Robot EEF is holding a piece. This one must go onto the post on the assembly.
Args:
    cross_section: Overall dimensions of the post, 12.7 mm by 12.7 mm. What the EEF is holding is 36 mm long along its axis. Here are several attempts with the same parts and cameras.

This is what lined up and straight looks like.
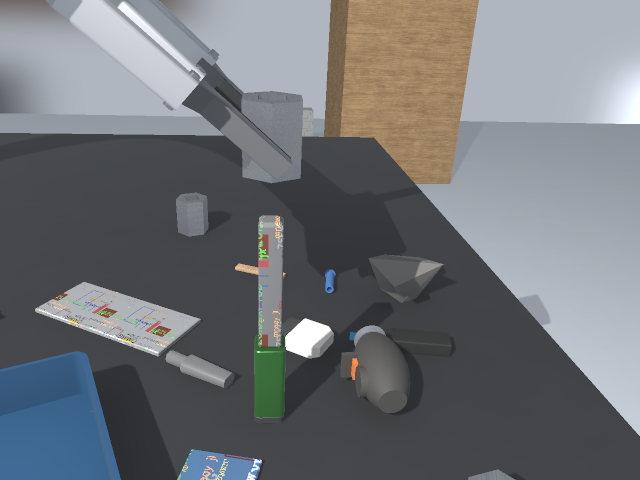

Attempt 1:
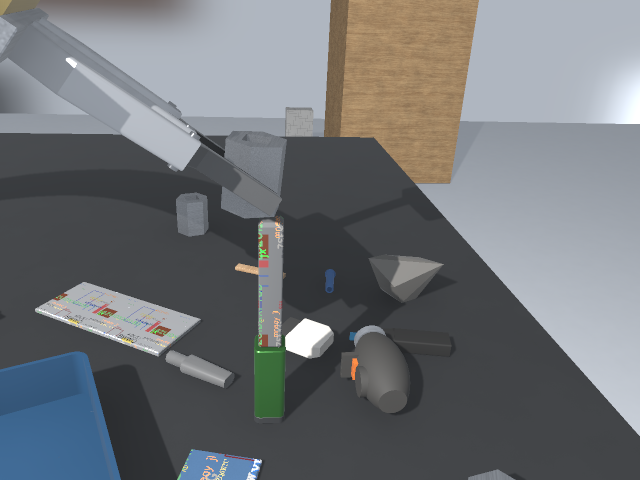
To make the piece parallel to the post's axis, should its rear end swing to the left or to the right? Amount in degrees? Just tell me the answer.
5.5° left
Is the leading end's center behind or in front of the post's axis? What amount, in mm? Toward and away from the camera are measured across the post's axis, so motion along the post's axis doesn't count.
9.2 mm behind
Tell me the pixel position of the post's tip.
(271, 219)
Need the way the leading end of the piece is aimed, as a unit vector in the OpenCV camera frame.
[-0.14, 0.90, 0.42]

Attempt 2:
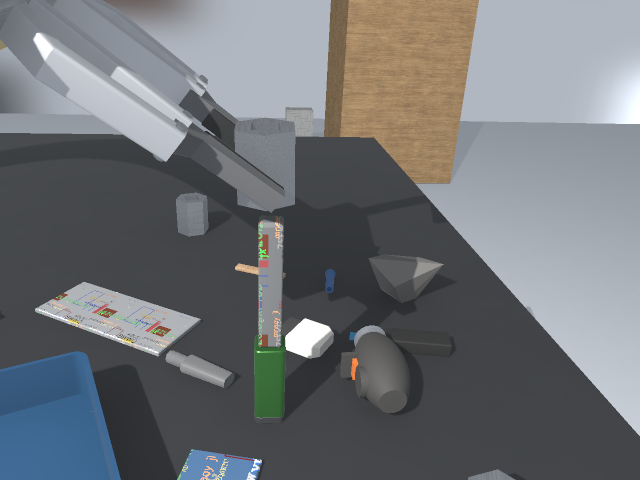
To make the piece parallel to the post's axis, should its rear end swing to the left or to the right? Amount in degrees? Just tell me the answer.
1.4° right
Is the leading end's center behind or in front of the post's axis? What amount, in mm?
1.4 mm in front
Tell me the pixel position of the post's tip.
(271, 219)
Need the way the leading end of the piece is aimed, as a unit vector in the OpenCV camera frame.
[-0.03, 0.89, 0.45]

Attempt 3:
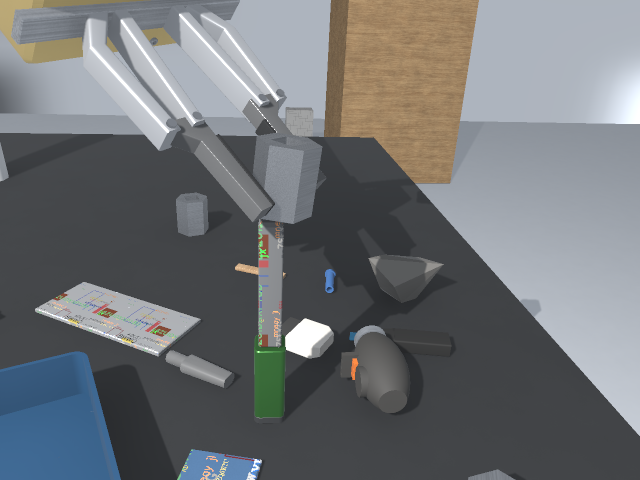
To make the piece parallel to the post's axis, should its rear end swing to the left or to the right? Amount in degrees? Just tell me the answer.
6.1° left
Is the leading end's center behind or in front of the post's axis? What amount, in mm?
0.5 mm in front
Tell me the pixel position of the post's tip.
(271, 219)
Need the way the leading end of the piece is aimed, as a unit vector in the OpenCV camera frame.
[-0.15, 0.91, 0.40]

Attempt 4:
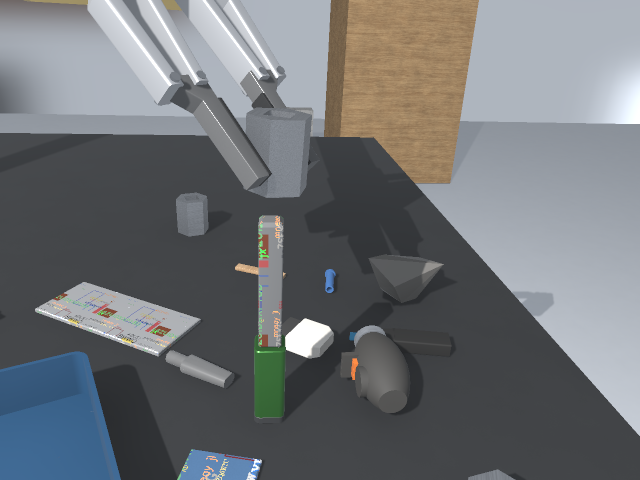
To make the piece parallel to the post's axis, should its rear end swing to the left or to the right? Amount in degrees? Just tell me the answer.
2.6° left
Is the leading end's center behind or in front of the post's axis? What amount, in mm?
1.9 mm in front
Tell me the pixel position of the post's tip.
(271, 219)
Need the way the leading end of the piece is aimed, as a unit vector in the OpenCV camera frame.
[-0.09, 0.91, 0.40]

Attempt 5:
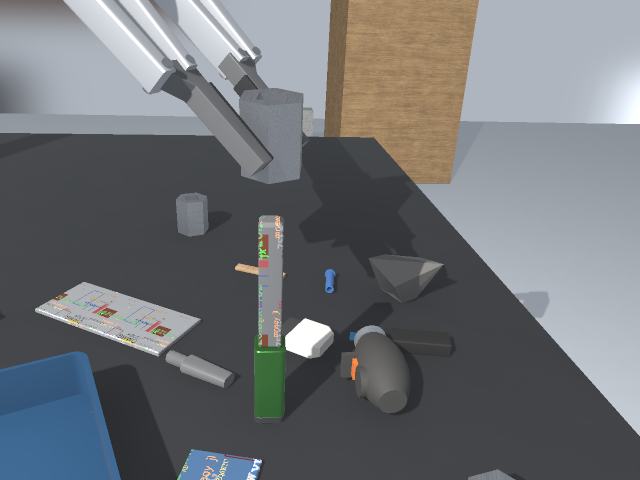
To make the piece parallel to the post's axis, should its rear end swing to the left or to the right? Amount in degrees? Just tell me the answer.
0.4° right
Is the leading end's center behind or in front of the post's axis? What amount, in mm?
2.0 mm in front
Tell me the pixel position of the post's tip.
(271, 219)
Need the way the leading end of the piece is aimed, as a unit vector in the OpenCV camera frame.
[-0.05, 0.87, 0.49]

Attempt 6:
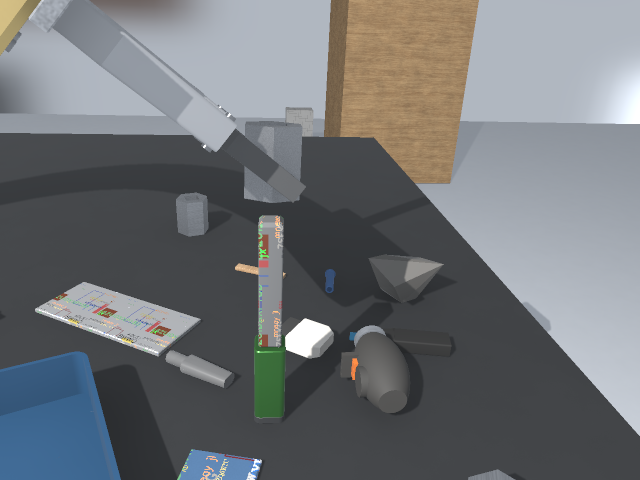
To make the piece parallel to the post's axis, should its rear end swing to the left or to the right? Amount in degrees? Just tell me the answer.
1.1° left
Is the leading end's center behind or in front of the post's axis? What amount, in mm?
8.2 mm behind
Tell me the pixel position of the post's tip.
(271, 219)
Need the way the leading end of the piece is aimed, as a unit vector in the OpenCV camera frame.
[-0.06, 0.95, 0.30]

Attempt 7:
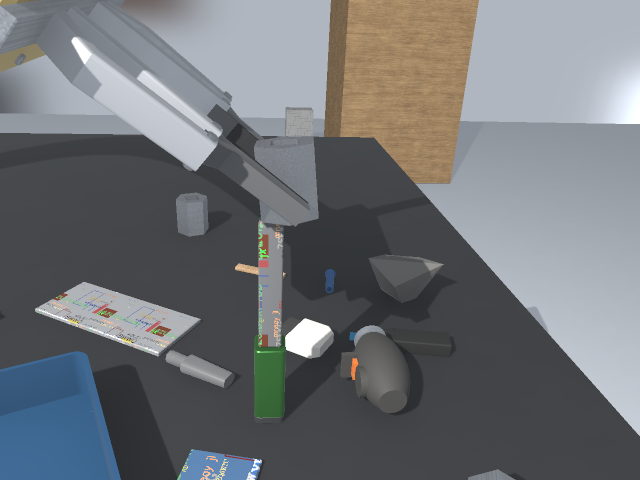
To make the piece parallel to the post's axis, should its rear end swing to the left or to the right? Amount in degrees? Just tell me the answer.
5.8° right
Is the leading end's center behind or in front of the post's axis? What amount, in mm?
6.9 mm in front
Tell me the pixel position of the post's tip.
(271, 219)
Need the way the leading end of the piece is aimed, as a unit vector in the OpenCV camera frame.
[0.06, 0.93, 0.36]
